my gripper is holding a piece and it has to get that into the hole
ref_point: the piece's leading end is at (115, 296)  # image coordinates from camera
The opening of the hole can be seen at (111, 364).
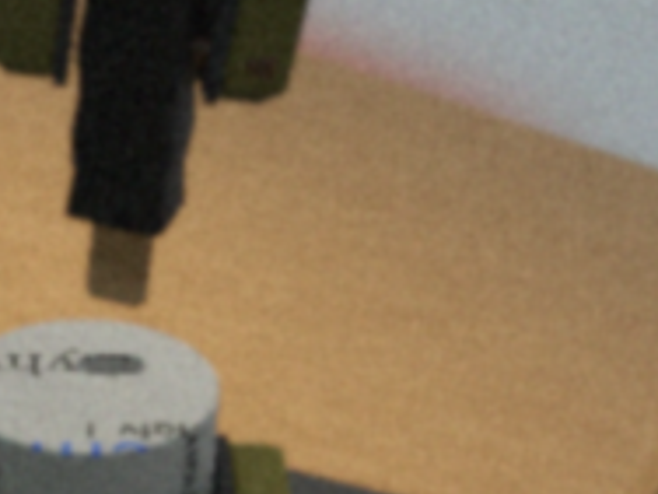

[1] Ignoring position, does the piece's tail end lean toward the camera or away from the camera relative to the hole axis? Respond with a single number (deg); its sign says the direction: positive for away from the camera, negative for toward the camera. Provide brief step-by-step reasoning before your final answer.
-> Tip at (115, 296)
30 mm back along its center line: (144, 16)
If it were straight, that would be at (125, 8)
The difference has a component of 6.7 px toward the camera
At about 2.77 px/mm, that's 6.7 / 2.77 = 2.4 mm
Its tail end leans asin(2.4 / 30) = 5° that way, so its tip points away from the camera
Answer: -5
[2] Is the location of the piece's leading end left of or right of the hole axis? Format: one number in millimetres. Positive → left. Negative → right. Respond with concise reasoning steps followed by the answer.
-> Tip at (115, 296), hole at (111, 364)
Gap along the axis ≈ 10.4 mm
Pushed straight in, it lands at (113, 380)
Its miss has a component of 2.2 px right
Scale that way ≈ 8.9 px/mm
Offset = 2.2 / 8.9 = 0.2 mm
Answer: -0.2
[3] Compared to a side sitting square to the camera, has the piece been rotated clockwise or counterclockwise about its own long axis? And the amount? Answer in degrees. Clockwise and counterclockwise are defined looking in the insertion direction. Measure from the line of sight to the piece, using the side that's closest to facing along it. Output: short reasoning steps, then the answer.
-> Across its tip, its midline runs from (86, 288) to (146, 303)
Square to the camera, that would run from (84, 292) to (147, 299)
So it's rolled about 16° clockwise
Answer: Clockwise, 16°
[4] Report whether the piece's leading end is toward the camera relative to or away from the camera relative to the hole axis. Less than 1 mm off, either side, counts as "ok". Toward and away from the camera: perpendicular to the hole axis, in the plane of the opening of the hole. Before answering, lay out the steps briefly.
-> Tip at (115, 296), hole at (111, 364)
Gap along the axis ≈ 10.4 mm
Pushed straight in, it lands at (113, 380)
Its miss has a component of 16.0 px toward the camera
Scale that way ≈ 4.46 px/mm
Offset = 16.0 / 4.46 = 3.6 mm
Answer: Toward
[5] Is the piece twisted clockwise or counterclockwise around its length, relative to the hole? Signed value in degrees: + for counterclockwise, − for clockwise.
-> -20
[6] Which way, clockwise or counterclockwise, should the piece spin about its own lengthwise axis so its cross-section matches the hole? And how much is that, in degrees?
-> Counterclockwise, 20°
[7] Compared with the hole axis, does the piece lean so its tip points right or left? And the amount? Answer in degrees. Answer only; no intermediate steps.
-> Left, 3°
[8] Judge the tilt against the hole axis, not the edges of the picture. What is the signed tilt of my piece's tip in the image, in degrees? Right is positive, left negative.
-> -3°
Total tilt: 6°
